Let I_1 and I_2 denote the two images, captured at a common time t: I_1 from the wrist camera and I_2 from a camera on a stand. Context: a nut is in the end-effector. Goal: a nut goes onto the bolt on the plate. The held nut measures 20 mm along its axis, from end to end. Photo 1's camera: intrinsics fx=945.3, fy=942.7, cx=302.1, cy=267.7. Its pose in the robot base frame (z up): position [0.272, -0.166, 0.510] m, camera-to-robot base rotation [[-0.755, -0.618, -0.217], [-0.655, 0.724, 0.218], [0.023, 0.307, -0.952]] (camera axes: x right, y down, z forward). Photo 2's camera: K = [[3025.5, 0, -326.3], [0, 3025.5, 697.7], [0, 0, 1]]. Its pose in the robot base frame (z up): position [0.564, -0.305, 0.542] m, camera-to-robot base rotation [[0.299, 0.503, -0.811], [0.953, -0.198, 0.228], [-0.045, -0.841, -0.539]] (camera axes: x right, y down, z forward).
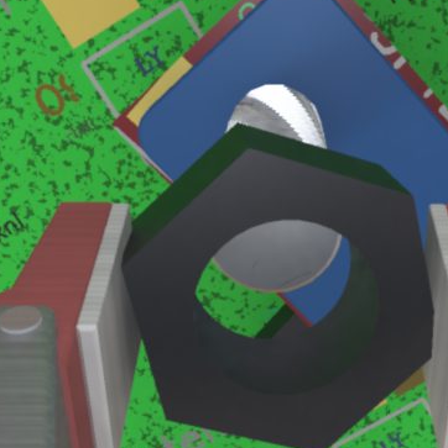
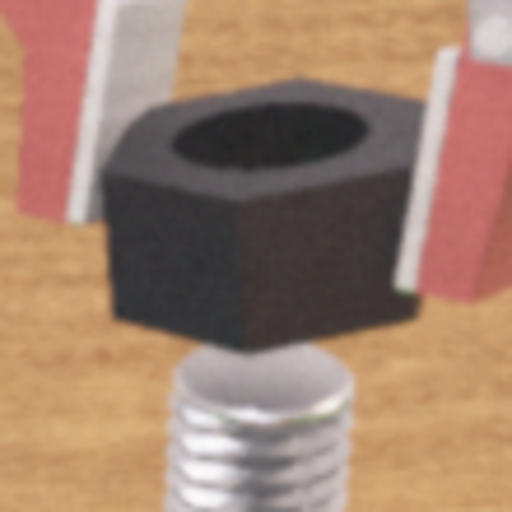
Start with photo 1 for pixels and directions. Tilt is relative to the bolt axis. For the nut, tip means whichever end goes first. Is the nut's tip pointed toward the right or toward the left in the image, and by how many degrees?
Toward the left, 6.6°
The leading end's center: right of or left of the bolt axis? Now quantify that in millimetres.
0.0 mm
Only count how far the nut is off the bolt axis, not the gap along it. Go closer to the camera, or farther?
Closer.
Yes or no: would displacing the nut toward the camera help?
Yes
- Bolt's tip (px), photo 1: (272, 227)
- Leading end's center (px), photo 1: (270, 263)
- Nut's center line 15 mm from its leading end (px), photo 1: (282, 296)
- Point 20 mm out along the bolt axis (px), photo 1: (271, 264)
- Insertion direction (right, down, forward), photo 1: [-0.02, -0.31, 0.95]
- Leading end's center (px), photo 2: (277, 287)
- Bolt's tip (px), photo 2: (263, 375)
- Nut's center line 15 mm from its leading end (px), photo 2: (271, 176)
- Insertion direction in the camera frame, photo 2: [0.05, 0.84, 0.54]
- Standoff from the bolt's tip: 11.4 mm
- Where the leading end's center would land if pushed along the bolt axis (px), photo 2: (271, 366)
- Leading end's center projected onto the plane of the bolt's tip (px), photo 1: (271, 242)
